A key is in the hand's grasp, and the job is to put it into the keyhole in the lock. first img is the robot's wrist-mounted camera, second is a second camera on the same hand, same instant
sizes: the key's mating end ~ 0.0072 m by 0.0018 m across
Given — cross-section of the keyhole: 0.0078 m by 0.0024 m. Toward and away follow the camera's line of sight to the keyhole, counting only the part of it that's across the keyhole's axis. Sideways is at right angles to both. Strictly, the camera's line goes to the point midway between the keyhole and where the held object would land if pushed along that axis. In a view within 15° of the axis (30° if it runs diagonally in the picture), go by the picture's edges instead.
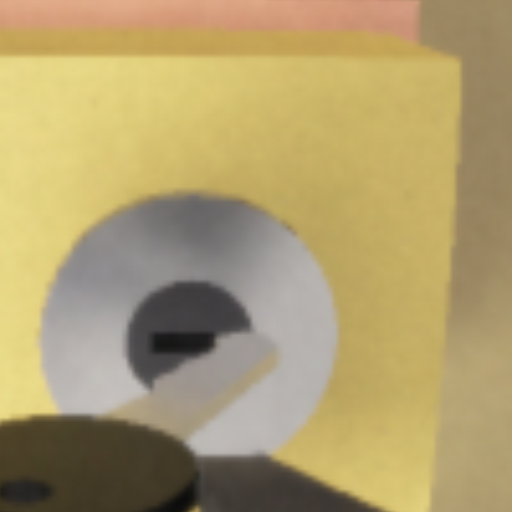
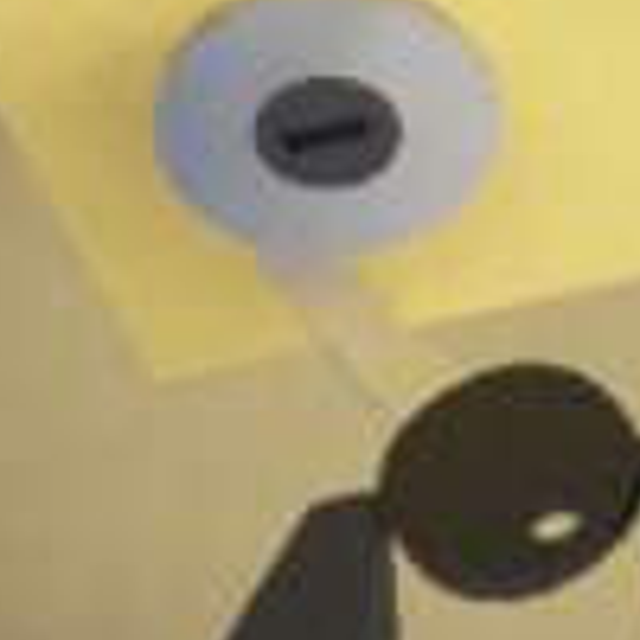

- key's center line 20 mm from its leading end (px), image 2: [396, 356]
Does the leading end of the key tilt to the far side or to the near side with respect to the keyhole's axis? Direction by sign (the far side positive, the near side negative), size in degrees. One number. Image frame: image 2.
11
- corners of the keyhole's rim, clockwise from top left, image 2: [281, 135], [365, 114], [373, 134], [289, 154]
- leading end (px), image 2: [277, 233]
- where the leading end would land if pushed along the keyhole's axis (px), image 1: [243, 316]
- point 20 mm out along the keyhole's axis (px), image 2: [330, 296]
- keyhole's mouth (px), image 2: [327, 134]
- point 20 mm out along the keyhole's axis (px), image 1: [209, 413]
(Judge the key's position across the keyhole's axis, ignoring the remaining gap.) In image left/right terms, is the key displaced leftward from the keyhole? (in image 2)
Yes
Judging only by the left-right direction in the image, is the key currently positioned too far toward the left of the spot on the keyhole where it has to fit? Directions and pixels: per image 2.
Yes
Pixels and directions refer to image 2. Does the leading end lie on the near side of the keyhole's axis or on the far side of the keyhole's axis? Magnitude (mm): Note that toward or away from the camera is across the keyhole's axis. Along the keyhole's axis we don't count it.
4.3 mm to the far side
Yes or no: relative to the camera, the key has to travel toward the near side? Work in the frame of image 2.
Yes
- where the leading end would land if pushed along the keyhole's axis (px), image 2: [278, 170]
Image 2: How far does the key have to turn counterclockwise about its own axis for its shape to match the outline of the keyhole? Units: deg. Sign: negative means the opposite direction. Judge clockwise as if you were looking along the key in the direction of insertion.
0
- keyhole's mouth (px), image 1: [189, 342]
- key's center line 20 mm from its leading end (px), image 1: [163, 409]
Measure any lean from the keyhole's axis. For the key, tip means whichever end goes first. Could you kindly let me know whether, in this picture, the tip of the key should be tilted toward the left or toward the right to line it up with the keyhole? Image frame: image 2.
The tip should be tilted toward the right.
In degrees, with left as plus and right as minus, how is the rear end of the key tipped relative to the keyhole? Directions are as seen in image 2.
-28°
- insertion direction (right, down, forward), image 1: [0.00, -0.23, 0.97]
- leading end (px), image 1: [254, 341]
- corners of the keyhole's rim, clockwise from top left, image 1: [151, 331], [227, 331], [227, 353], [151, 354]
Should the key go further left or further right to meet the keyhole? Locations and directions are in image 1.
left
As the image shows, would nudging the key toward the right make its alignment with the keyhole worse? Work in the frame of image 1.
Yes
